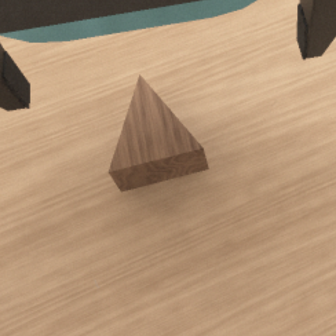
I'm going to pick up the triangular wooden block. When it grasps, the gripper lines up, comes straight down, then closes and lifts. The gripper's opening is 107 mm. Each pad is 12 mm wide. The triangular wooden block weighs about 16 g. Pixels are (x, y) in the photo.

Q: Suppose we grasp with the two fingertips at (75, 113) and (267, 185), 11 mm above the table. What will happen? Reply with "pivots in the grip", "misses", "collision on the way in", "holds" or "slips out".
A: holds
